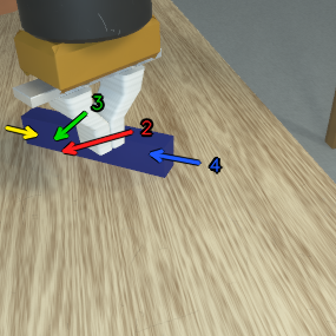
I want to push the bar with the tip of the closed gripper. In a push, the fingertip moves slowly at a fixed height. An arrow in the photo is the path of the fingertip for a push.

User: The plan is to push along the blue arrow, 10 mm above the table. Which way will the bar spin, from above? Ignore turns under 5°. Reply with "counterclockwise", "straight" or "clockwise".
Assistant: straight
